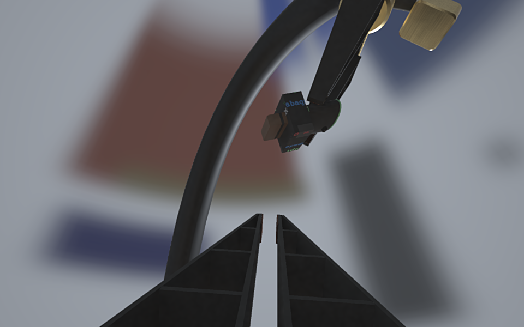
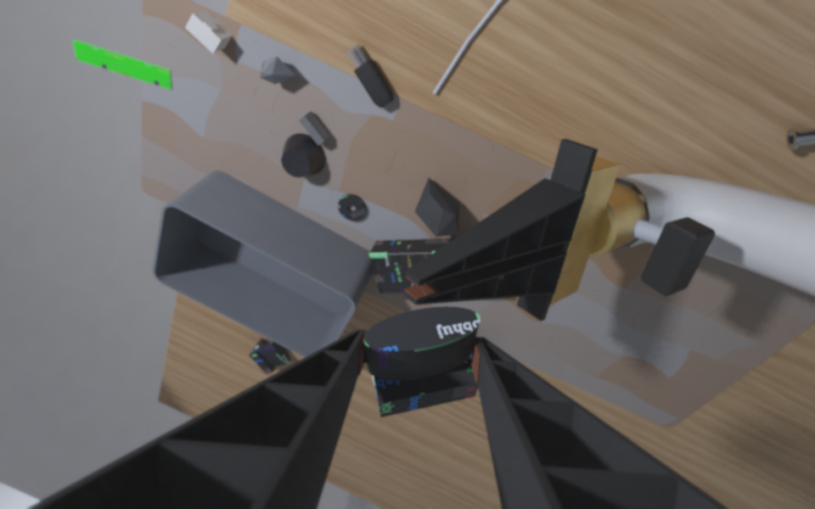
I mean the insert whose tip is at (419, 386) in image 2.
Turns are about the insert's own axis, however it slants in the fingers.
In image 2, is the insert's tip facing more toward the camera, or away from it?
away
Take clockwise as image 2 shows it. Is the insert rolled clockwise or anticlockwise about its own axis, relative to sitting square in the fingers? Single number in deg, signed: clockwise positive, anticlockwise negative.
-17
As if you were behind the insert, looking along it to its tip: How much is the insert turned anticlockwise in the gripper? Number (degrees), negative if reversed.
17
